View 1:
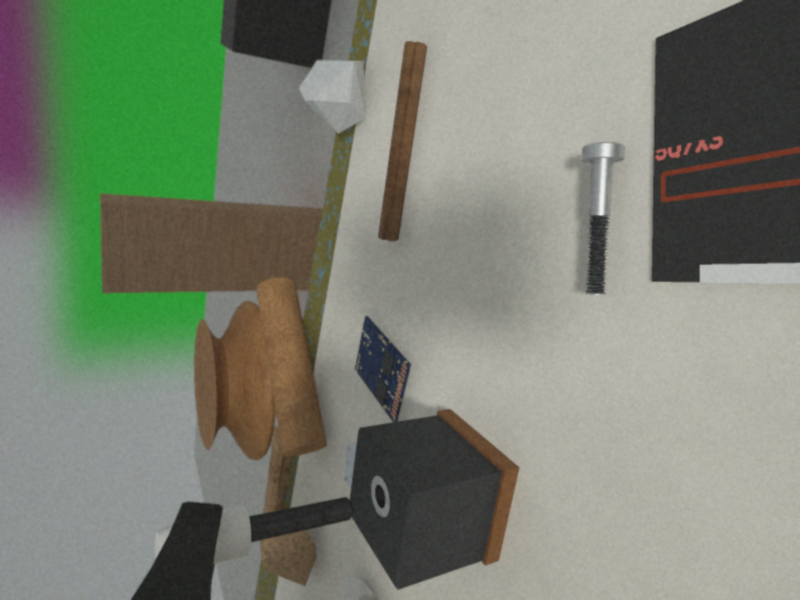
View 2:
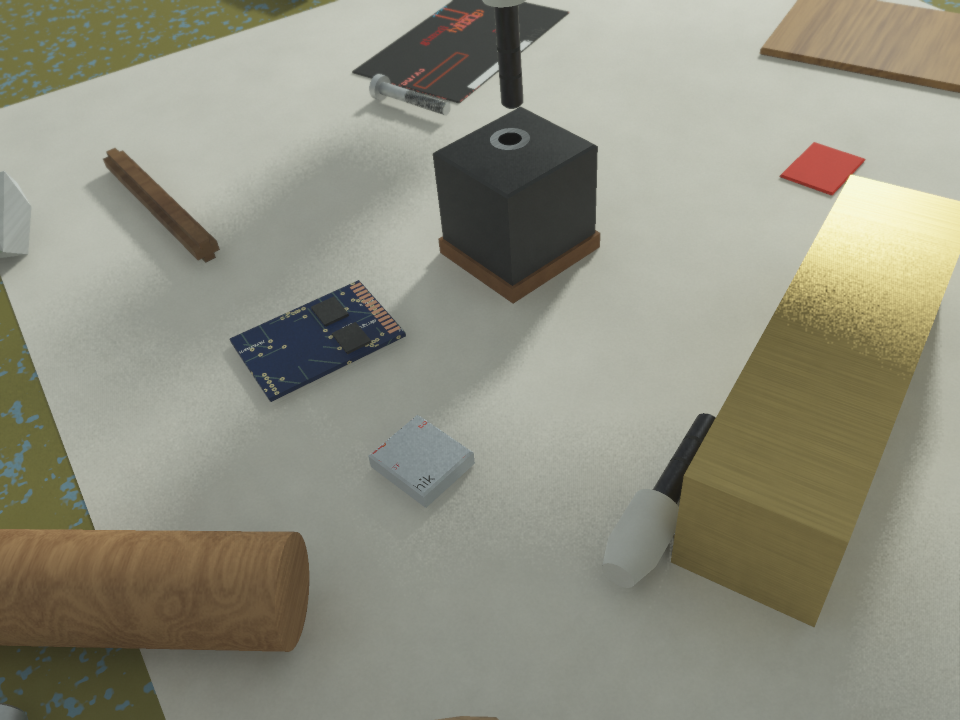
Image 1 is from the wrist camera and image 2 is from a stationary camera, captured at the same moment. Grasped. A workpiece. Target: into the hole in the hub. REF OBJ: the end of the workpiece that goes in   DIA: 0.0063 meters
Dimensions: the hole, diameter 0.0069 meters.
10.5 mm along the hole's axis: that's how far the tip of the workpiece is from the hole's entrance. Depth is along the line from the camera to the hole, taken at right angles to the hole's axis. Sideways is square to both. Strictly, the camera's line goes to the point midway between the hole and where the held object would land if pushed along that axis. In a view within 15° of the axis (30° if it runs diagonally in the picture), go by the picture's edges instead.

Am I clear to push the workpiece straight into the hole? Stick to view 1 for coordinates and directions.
Not yet. Tilt the workpiece's rear end 3 deg away from the camera, pivoting on its tip. Move the workpiece 1.1 mm up in the image and 0.7 mm away from the camera. Then guide it straight in.

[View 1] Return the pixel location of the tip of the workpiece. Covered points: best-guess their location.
[349, 507]

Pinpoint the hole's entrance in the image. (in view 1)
[380, 496]

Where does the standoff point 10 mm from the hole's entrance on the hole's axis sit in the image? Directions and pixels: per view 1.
[349, 503]

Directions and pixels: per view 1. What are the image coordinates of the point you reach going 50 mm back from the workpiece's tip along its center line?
[159, 548]

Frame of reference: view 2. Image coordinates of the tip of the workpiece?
[512, 105]

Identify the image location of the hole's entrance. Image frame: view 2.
[510, 138]

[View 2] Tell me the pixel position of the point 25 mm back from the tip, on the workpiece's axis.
[506, 17]

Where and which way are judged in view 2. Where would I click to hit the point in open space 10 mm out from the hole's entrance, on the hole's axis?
[508, 107]

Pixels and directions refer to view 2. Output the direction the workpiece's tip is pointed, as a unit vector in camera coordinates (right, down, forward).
[0.09, 0.73, 0.67]

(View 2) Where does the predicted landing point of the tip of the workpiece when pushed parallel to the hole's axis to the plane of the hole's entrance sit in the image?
[514, 137]

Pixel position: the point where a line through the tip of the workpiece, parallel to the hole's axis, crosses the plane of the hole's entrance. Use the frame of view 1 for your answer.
[382, 500]
